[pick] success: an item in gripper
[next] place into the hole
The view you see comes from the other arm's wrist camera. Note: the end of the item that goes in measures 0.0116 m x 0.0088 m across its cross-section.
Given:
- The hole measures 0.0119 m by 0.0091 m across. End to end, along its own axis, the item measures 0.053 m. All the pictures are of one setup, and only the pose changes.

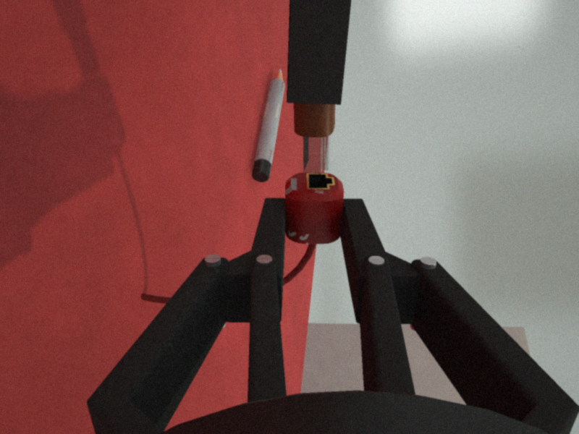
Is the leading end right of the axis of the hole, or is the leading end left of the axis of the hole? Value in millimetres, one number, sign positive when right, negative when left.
-1

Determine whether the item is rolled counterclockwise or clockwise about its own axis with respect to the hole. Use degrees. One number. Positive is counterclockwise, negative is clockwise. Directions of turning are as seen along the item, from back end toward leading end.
-11

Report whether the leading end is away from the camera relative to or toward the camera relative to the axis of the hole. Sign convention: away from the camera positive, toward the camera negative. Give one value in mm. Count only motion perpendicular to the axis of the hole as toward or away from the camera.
+2
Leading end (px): (314,166)
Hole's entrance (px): (317,181)
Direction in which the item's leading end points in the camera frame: [0.03, 0.85, 0.53]
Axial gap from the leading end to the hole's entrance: 5 mm

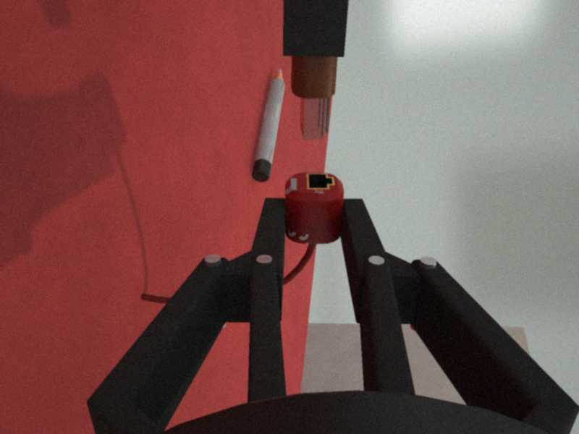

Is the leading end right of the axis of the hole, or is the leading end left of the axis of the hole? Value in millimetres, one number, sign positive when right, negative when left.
-3

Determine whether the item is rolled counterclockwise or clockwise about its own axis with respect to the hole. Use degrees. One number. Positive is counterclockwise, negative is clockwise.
+6

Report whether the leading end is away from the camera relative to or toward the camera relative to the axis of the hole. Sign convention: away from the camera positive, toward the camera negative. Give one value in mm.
-5
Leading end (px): (310,133)
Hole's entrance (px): (317,181)
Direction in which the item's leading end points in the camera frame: [-0.01, 0.83, 0.56]
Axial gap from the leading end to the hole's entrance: 21 mm
